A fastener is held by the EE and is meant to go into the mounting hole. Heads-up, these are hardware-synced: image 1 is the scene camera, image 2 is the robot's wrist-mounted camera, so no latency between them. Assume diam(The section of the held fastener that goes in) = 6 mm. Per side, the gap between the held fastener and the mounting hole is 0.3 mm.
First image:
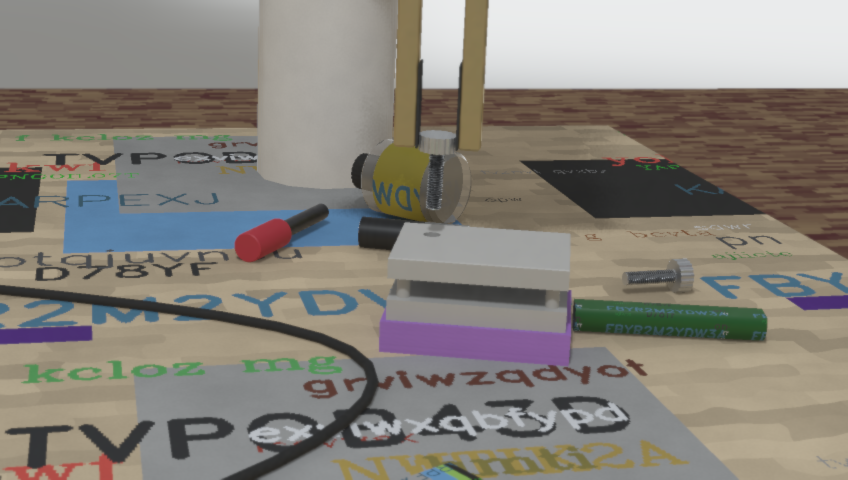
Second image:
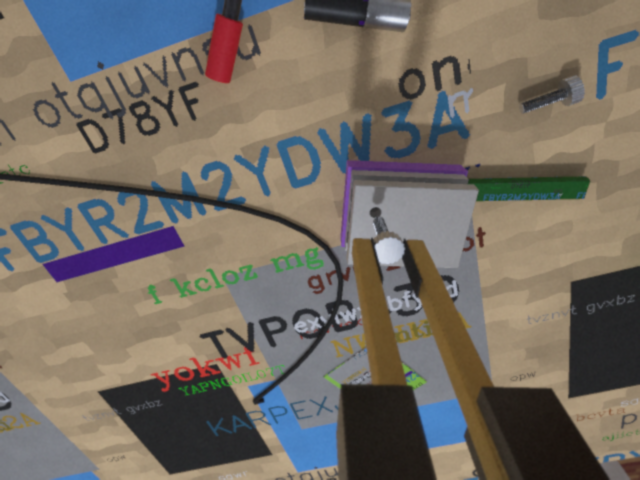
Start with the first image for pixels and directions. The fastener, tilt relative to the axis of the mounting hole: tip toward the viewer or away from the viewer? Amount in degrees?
away, 2°

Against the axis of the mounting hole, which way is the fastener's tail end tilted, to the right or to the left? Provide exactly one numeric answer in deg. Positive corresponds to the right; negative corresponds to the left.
1
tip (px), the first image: (433, 207)
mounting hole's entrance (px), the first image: (432, 234)
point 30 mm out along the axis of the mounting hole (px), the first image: (435, 158)
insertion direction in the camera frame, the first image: [-0.04, 0.96, 0.28]
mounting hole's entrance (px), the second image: (375, 212)
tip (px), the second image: (378, 221)
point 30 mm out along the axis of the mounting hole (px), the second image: (384, 239)
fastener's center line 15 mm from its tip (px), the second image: (383, 235)
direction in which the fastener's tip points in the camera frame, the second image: [-0.03, -0.52, 0.85]
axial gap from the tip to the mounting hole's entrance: 10.5 mm
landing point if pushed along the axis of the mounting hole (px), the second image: (375, 212)
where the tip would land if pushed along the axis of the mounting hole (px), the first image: (432, 234)
